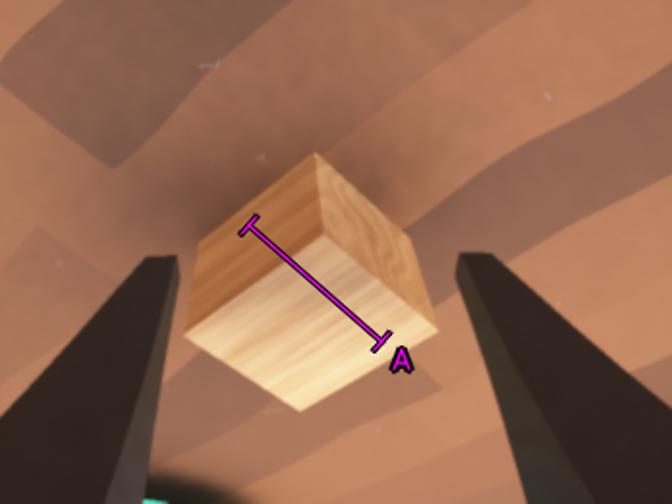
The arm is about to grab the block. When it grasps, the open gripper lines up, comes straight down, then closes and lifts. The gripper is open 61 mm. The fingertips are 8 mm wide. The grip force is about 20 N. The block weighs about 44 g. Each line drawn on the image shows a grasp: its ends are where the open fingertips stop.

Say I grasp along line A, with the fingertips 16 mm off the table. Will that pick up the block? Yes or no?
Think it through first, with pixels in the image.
Open fingertips: (248, 225) and (381, 341)
Way in: clear.
The fingers overlap it by 19 mm from their tips.
Width at the pads: 43 mm
Once gripped, the pads press on it head-on.
Weight: about 44 g
Center of mass: (307, 282), 0 mm horizontally from the middle of where it's gripped
The pads can hold that.
Answer: Yes
